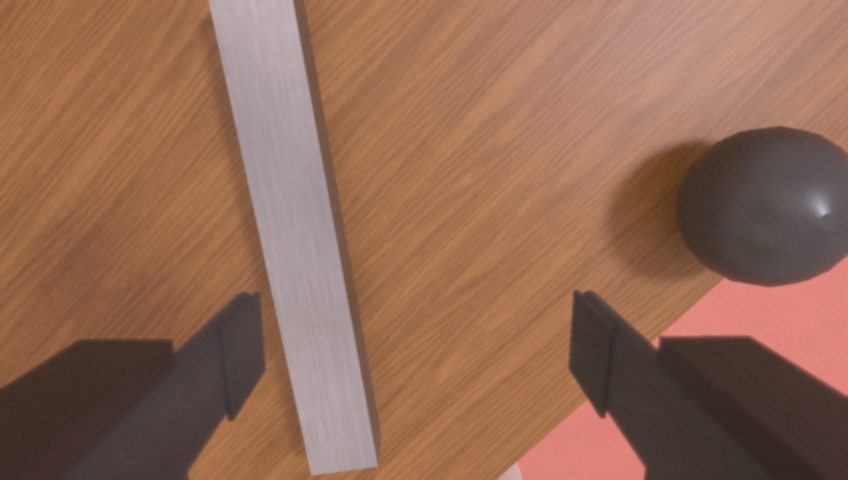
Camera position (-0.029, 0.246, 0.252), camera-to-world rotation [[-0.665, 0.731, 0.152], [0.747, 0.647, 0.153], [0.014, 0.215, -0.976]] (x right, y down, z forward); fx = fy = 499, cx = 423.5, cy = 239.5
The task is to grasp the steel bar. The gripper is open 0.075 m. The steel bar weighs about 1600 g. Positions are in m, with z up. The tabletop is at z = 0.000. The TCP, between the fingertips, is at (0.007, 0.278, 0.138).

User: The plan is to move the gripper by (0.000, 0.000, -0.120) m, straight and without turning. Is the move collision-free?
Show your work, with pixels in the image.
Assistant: Path of the gripper's tip: (417, 330) to (417, 232)
Height above the table: 0.138 m to 0.018 m
After 0.112 m, a finger hits the steel bar at (335, 232).
Answer: No.

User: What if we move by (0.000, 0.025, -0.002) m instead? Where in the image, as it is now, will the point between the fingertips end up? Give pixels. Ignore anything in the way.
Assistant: (491, 388)

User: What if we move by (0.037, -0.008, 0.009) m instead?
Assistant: (287, 436)

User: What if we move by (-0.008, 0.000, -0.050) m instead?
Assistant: (432, 256)

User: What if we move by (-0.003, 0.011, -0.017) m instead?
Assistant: (453, 322)
